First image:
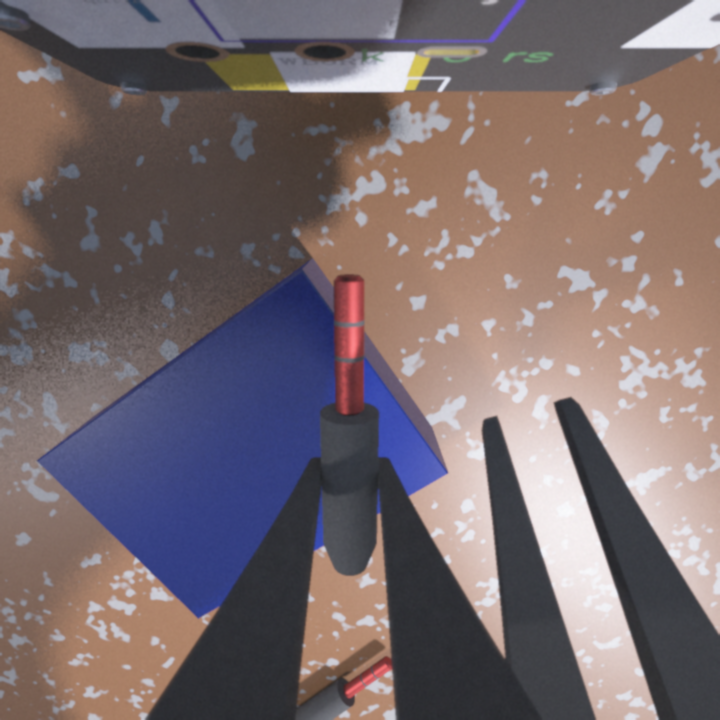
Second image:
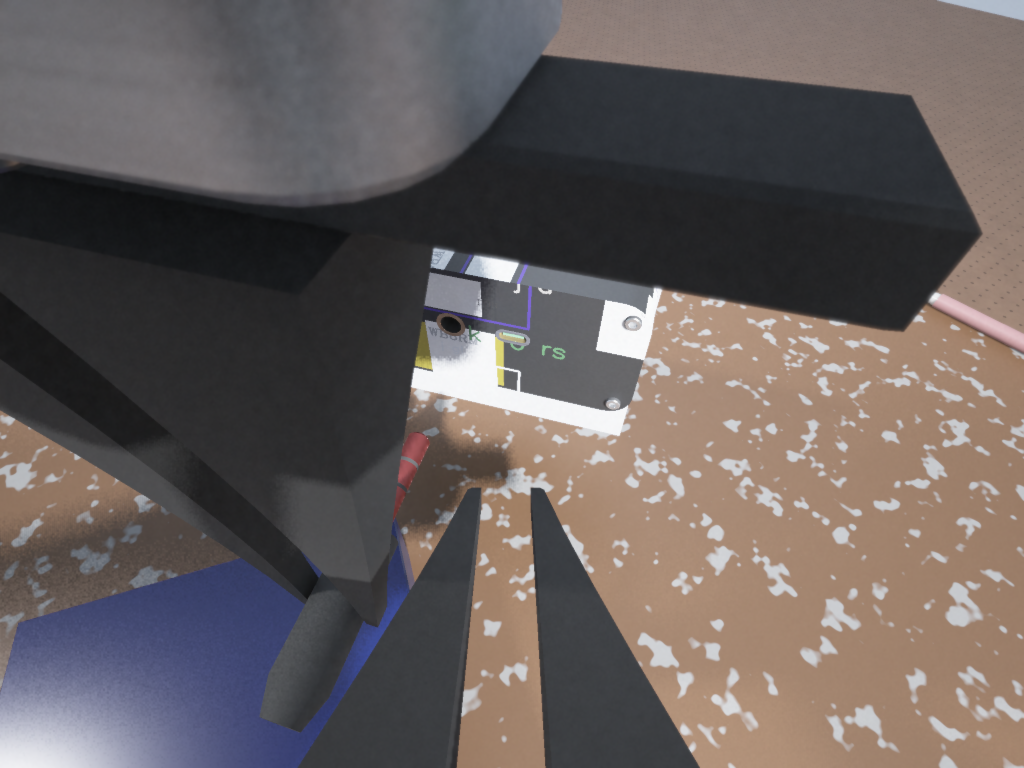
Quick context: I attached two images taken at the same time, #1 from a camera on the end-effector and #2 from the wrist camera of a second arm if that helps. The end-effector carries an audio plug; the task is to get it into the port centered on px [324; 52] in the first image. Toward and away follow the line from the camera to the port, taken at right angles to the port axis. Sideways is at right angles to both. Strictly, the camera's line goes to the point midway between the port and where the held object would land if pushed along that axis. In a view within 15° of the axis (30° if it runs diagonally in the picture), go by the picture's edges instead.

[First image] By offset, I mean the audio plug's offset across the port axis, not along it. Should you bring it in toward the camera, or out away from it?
In toward the camera
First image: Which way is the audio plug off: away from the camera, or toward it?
away
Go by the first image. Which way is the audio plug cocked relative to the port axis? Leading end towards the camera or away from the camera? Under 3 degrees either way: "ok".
ok
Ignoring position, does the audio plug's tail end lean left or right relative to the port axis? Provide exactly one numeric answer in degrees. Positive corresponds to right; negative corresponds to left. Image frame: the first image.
0
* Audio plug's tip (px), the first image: [348, 275]
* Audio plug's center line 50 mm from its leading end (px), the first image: [349, 490]
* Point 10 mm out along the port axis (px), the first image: [326, 122]
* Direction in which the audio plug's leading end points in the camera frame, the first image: [0.00, -0.95, -0.31]
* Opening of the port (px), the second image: [450, 324]
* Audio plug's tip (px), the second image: [420, 436]
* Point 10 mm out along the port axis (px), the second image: [439, 346]
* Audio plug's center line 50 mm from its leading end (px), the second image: [332, 616]
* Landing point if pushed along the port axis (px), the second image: [463, 348]
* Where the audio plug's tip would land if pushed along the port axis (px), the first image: [348, 69]
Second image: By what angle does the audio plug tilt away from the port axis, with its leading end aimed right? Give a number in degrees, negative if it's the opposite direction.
0
